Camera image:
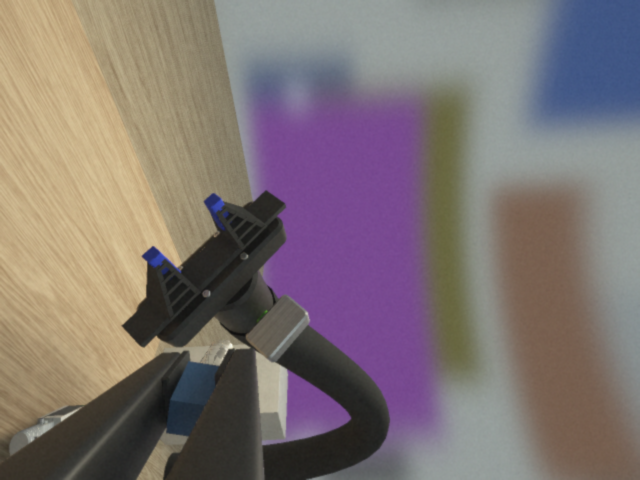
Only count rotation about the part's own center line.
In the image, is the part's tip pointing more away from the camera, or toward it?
away
